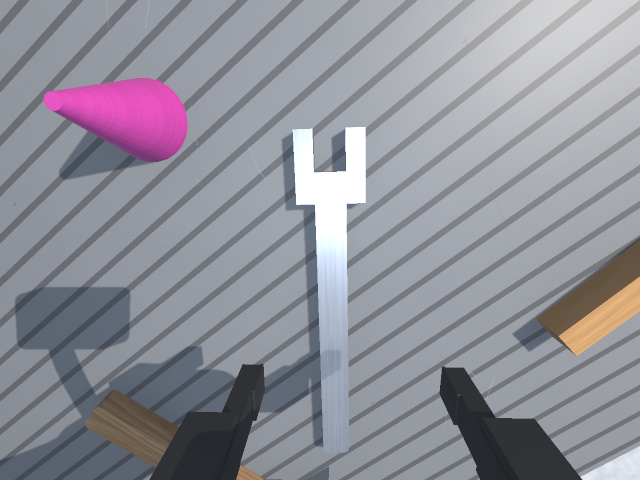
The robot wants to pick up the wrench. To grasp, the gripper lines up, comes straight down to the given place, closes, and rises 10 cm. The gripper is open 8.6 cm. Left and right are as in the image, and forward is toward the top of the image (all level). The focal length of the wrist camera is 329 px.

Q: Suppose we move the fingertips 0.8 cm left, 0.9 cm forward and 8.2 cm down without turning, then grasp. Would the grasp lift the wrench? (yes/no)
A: yes

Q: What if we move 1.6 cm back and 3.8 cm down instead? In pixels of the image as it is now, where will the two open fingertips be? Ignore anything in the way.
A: (277, 360) and (418, 362)

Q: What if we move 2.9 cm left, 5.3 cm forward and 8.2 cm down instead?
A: (243, 235) and (366, 235)
